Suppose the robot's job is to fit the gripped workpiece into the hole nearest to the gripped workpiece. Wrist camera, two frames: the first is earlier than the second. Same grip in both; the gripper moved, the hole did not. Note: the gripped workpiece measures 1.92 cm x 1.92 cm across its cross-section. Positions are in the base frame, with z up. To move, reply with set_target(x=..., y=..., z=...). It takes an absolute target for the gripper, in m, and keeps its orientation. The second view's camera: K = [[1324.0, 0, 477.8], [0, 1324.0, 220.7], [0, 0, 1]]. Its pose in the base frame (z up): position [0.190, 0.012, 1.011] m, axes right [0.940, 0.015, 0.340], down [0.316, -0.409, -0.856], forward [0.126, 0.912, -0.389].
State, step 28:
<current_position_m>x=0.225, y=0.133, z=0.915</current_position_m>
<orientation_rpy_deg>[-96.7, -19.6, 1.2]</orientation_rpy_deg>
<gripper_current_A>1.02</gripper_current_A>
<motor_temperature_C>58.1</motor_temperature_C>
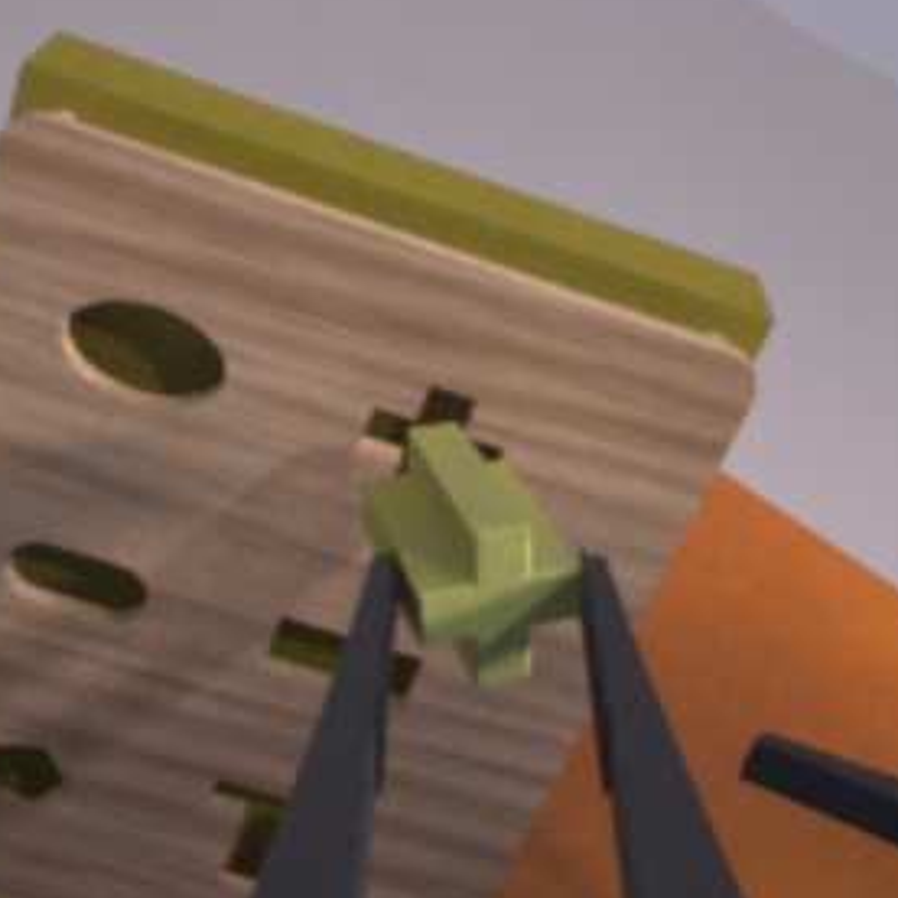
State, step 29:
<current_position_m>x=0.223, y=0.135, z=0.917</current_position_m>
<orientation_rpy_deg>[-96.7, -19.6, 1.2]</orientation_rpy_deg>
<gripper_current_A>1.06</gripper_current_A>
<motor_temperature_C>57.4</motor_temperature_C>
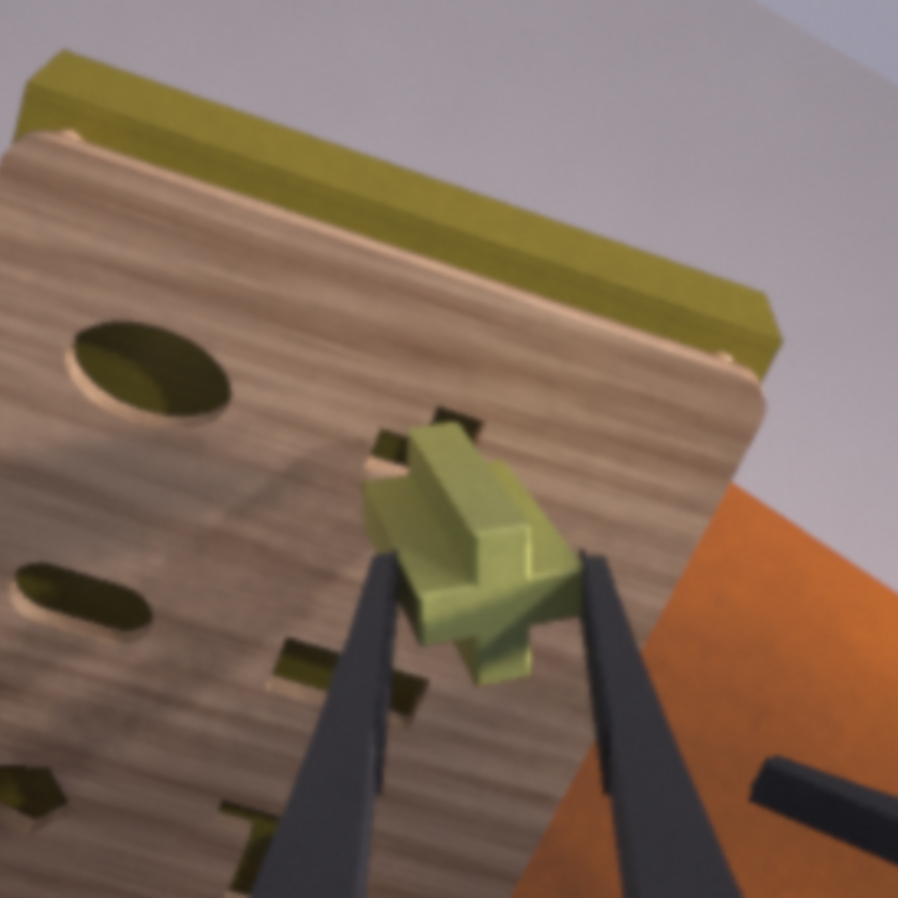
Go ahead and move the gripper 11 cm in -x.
set_target(x=0.113, y=0.135, z=0.917)

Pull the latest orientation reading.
[-96.7, -19.6, 1.2]

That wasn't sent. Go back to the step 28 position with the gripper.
set_target(x=0.225, y=0.133, z=0.915)
